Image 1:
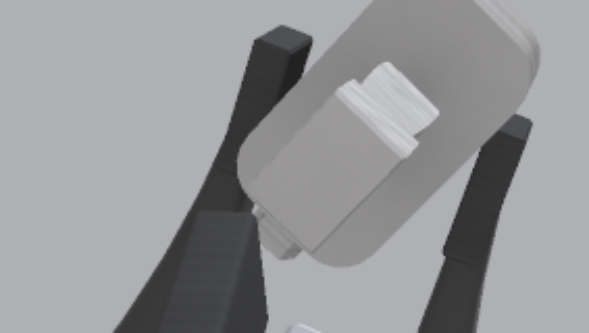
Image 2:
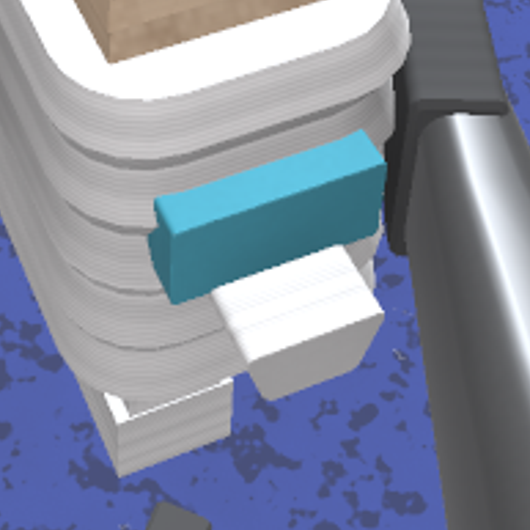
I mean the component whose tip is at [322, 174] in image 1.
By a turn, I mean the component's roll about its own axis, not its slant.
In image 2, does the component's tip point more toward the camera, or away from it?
Away

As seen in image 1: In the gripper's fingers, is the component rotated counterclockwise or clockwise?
Clockwise
